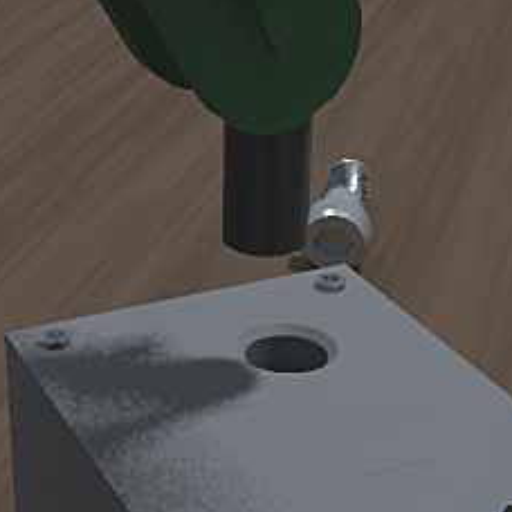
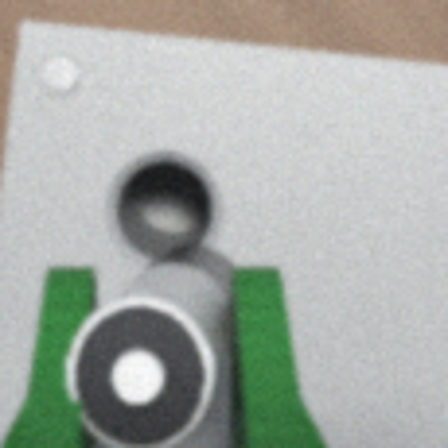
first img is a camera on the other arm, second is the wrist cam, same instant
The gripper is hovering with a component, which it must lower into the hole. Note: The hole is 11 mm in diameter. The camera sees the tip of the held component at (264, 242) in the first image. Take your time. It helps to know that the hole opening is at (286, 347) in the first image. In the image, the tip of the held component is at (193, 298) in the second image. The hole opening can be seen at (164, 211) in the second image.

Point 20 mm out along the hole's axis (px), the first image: (292, 209)
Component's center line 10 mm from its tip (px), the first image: (267, 165)
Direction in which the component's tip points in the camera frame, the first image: [0.04, 0.91, 0.41]
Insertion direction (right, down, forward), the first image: [0.04, 0.88, 0.47]
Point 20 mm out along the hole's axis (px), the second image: (154, 231)
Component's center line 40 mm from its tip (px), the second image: (146, 365)
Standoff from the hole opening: 18.5 mm
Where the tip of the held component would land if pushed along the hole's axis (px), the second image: (197, 271)
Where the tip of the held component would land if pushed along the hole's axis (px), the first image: (260, 372)

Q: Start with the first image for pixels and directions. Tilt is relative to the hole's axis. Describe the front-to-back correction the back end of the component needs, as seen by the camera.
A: Leaning toward the camera

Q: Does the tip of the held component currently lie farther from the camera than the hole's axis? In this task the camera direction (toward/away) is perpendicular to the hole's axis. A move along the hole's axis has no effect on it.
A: No

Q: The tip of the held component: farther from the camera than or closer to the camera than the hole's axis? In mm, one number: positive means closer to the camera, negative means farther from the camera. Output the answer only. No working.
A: 6.8

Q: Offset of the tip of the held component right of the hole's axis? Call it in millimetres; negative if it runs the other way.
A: -3.2

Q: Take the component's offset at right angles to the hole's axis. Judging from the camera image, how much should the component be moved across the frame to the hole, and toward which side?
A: 3.2 mm toward the right
